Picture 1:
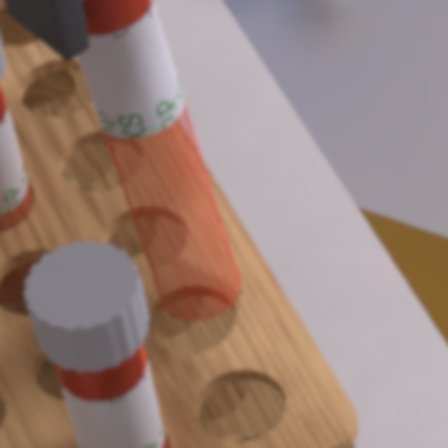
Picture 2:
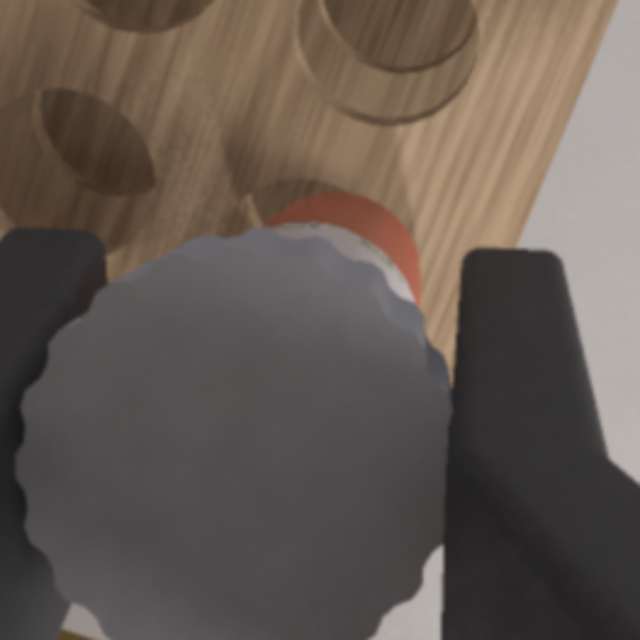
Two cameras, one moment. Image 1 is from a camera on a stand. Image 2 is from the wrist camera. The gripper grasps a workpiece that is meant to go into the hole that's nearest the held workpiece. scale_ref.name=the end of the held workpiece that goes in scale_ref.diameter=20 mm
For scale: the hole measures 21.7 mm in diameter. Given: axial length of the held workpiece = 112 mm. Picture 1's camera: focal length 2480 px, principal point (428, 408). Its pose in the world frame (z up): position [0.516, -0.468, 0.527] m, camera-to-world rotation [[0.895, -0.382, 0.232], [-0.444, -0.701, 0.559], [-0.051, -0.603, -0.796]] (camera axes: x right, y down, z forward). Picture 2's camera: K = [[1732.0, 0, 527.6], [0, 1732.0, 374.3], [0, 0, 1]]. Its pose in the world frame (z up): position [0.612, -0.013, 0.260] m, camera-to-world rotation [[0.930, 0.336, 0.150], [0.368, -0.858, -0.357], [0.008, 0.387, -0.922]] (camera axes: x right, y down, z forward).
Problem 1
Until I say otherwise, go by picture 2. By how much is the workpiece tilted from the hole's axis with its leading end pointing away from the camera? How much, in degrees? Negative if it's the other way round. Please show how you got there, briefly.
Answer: If it were straight, the workpiece would be seen about 20° from end-on
It's seen about 6° from end-on
Its rear end leans 20 - 6 = 14° toward the camera, so its leading end points away from the camera
Answer: 14

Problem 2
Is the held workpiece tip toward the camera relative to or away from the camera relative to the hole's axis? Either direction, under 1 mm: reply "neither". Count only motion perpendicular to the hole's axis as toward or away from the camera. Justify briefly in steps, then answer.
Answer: Picture 2: leading end at (337, 274), hole at (303, 263)
Picture 1: leading end at (203, 297), hole at (192, 319)
Let g be the gap along the axis, d the offset away from picture 2's camera, and s the offset to the right in picture 2
s ≈ 4.4 mm
In picture 2 it looks -0.1 mm out along the axis: 0.35 g + 0.94 d - 0.03 s = -0.1
In picture 1 it looks 4.7 mm out along the axis: 0.64 g - 0.73 d + 0.23 s = 4.7
Solving: g = 4.1 mm, d = -1.5 mm
Answer: Toward
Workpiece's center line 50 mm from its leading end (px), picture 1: (148, 132)
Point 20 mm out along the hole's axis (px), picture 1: (181, 266)
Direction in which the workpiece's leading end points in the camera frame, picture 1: [0.19, 0.74, 0.65]
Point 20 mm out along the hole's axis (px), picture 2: (283, 322)
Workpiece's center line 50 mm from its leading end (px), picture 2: (310, 327)
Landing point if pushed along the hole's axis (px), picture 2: (340, 263)
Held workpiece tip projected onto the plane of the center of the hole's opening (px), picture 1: (205, 308)

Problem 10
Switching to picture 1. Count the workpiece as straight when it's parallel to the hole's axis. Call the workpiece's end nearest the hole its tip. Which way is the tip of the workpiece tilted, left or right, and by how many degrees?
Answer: Right, 6 degrees

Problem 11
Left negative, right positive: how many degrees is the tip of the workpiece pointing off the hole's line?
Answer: 6°

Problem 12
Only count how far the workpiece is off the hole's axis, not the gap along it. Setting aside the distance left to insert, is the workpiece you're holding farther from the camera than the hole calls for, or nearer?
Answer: Farther

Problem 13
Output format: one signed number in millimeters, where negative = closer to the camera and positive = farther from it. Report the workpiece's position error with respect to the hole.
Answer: 2.7
